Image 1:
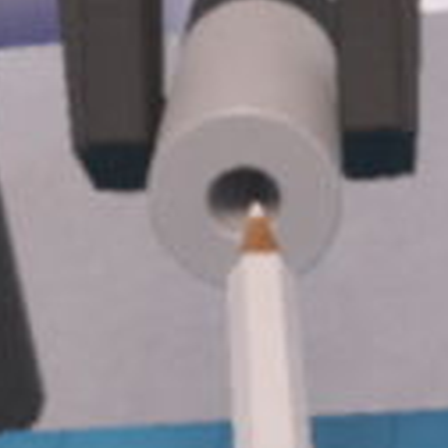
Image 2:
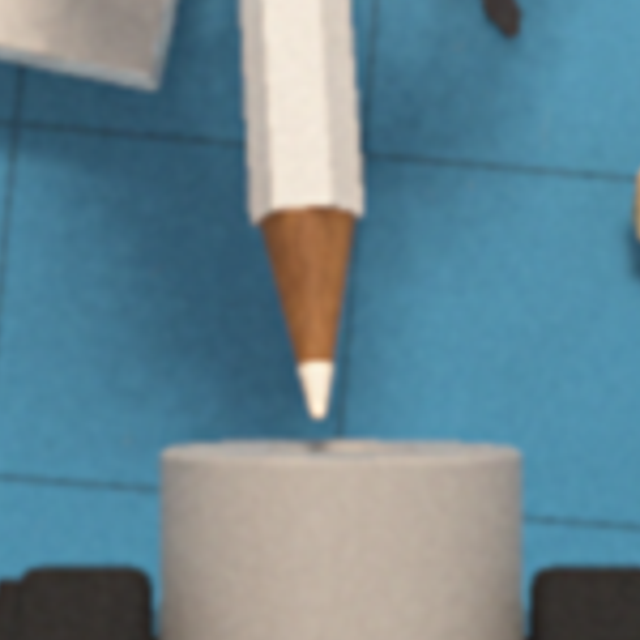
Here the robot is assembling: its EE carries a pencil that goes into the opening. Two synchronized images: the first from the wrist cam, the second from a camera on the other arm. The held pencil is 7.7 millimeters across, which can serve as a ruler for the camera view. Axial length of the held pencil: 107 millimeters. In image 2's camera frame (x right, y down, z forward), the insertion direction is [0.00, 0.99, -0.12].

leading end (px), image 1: (256, 206)
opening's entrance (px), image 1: (244, 203)
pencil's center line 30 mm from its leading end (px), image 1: (267, 375)
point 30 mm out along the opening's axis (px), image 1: (232, 322)
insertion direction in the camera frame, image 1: [0.00, -0.56, 0.83]
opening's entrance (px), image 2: (341, 448)
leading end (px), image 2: (318, 417)
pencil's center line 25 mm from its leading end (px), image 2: (298, 61)
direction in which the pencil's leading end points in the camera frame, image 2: [0.06, 0.94, -0.33]
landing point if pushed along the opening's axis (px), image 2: (318, 448)
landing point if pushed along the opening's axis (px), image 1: (256, 199)
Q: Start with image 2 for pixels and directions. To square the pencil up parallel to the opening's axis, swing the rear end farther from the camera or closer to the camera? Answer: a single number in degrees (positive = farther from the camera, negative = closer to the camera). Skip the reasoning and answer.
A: -12
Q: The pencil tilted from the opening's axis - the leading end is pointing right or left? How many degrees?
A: right, 3 degrees
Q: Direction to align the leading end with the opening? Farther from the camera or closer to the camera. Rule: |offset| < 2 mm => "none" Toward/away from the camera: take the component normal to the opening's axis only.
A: none
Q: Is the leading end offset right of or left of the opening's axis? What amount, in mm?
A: left, 1 mm
